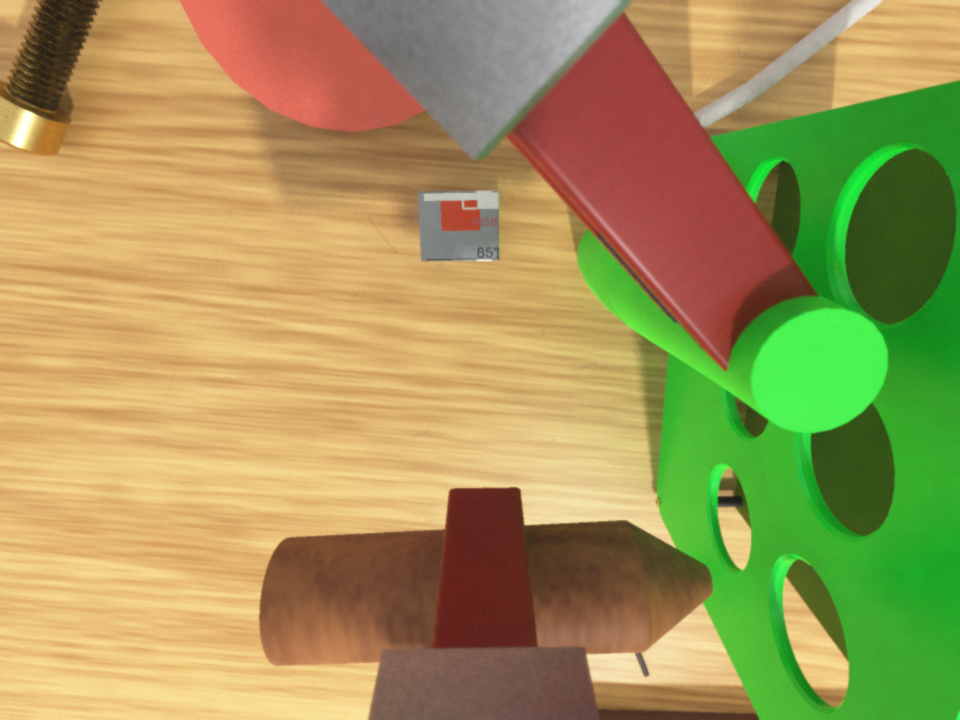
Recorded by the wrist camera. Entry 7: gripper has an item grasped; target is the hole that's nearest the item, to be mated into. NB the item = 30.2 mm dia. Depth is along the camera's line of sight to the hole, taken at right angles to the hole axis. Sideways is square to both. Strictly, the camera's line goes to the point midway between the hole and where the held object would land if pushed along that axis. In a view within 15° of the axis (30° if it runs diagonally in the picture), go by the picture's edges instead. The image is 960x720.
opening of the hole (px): (803, 628)
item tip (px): (707, 579)
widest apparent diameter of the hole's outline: 155 px
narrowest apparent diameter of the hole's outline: 64 px
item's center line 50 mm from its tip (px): (504, 589)
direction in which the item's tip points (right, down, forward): [1.00, -0.07, -0.06]
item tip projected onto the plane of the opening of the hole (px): (793, 580)
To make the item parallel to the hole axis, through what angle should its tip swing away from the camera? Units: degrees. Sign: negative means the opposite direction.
+2
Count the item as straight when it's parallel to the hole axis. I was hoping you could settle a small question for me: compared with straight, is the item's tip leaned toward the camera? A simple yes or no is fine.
Yes
